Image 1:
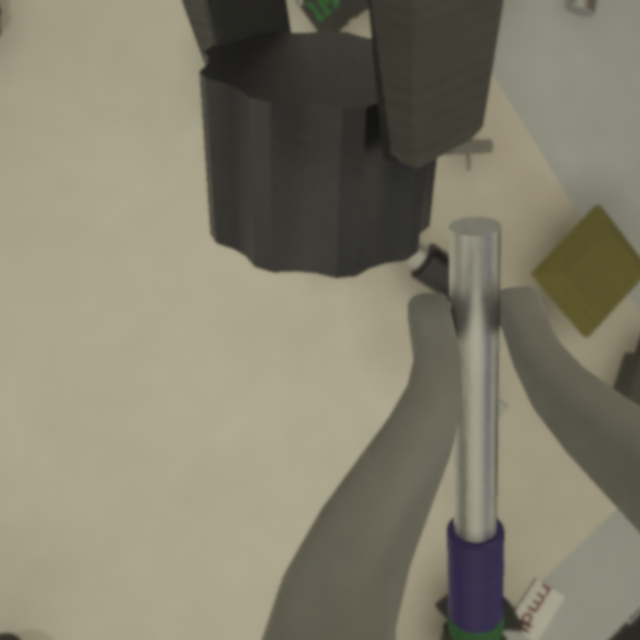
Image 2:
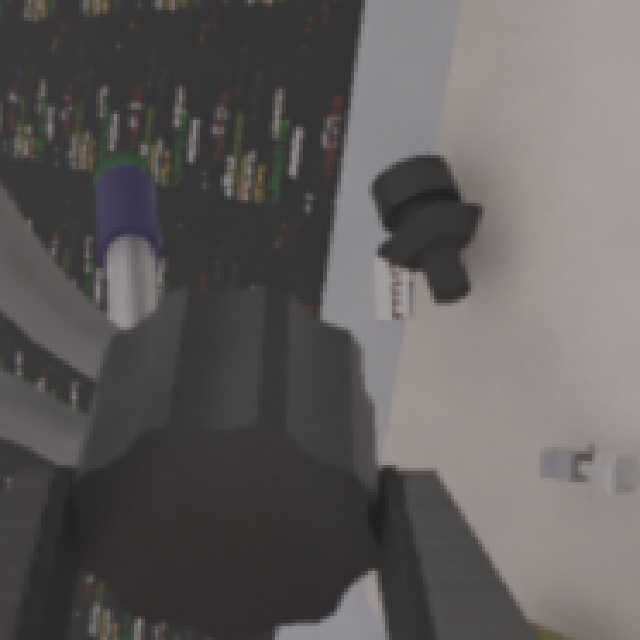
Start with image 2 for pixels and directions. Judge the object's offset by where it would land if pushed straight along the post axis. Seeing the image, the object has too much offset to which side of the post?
The right
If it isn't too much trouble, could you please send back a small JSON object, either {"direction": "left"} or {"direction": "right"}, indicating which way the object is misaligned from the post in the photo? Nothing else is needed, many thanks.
{"direction": "right"}
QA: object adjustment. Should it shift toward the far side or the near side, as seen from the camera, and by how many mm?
Far side, 21.5 mm
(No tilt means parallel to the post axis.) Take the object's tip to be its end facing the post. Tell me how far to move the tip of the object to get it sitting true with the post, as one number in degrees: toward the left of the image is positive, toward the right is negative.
10°
